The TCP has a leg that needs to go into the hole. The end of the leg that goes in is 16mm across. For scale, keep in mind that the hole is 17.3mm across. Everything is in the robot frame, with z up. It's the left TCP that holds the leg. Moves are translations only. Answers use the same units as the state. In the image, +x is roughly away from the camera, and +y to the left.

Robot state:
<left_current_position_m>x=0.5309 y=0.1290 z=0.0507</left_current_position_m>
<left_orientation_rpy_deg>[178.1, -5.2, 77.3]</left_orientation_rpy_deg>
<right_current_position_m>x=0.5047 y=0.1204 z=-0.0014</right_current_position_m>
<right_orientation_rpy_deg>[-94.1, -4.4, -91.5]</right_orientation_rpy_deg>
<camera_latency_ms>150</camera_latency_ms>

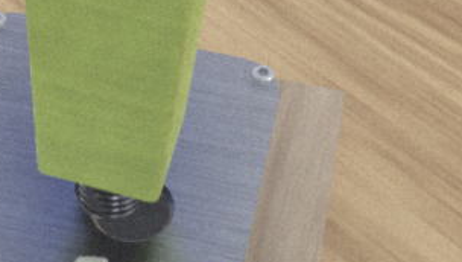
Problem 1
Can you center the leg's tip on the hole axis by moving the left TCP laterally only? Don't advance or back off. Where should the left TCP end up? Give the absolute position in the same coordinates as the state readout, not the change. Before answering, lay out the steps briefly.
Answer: Now at x=0.5309 y=0.1290 z=0.0507
Move by x=-0.0014 y=-0.0053 z=0.0000
x: 0.5309 - 0.0014 = 0.5295
y: 0.1290 - 0.0053 = 0.1237
z: 0.0507 + 0.0000 = 0.0507
=> x=0.5295 y=0.1237 z=0.0507

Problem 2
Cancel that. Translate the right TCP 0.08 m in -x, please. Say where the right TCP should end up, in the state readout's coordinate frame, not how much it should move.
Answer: x=0.4247 y=0.1204 z=-0.0014
